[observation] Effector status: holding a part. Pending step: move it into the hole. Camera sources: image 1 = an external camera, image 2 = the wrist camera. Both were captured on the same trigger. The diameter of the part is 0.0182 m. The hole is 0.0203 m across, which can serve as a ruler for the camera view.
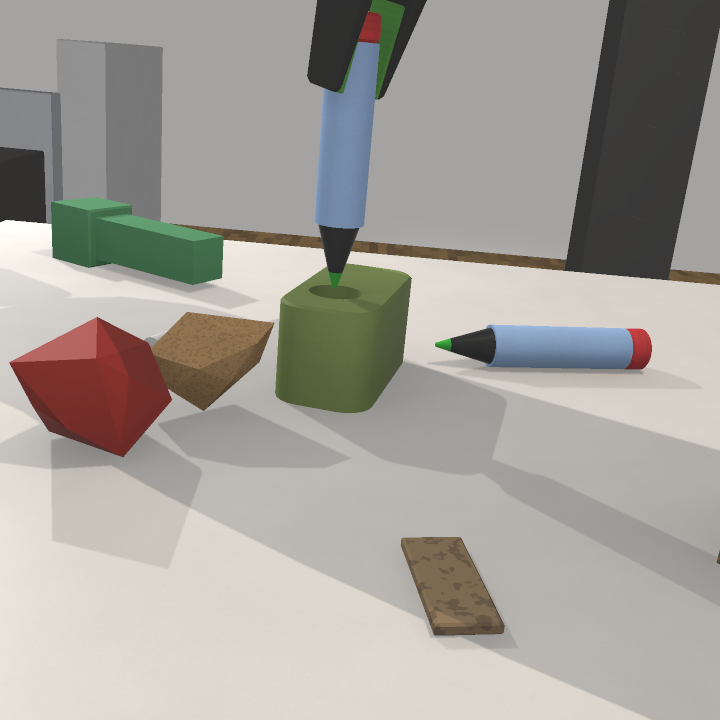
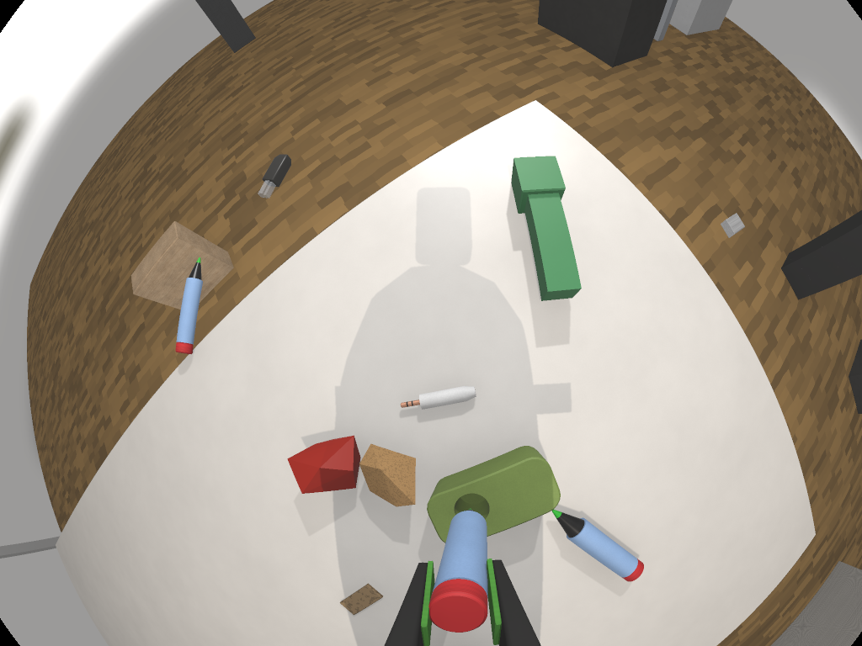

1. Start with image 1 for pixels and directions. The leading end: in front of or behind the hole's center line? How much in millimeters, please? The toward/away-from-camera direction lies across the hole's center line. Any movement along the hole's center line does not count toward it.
0.5 mm in front
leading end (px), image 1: (334,287)
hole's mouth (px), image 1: (335,291)
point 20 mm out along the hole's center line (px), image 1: (340,239)
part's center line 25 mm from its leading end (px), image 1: (339,220)
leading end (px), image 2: (470,510)
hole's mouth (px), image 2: (471,509)
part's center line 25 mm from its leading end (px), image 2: (468,527)
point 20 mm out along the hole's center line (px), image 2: (470,522)
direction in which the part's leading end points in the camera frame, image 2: [0.14, 0.19, 0.97]
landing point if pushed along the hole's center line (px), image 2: (470,508)
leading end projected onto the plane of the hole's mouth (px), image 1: (333,292)
